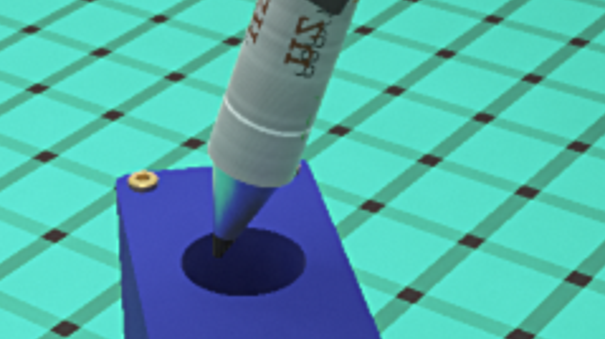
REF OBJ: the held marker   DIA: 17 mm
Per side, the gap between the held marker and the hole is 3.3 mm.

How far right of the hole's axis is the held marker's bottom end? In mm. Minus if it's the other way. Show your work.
Leading end at (217, 255), hole at (243, 260)
Gap along the axis ≈ 1.5 mm
Pushed straight in, it lands at (217, 262)
Its miss has a component of 26.2 px left
Scale that way ≈ 5.31 px/mm
Offset = 26.2 / 5.31 = 4.9 mm
Final answer: -4.9
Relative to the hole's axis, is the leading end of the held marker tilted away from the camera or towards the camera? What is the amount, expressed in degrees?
away, 2 degrees
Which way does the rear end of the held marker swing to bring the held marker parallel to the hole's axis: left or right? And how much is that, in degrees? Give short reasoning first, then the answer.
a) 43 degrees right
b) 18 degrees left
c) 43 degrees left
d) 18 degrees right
Leading end at (217, 255)
50 mm back along its center line: (297, 29)
If it were straight, that would be at (209, 14)
The difference has a component of 87.4 px right
At about 5.63 px/mm, that's 87.4 / 5.63 = 15.5 mm
Its rear end leans asin(15.5 / 50) = 18° that way, so its leading end points left
Final answer: b
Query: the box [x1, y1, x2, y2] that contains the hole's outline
[180, 227, 306, 296]
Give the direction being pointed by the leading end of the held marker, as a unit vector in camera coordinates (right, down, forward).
[-0.27, 0.88, 0.39]
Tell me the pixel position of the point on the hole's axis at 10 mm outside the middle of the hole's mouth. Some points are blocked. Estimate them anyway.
(242, 214)
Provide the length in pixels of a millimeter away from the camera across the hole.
2.9
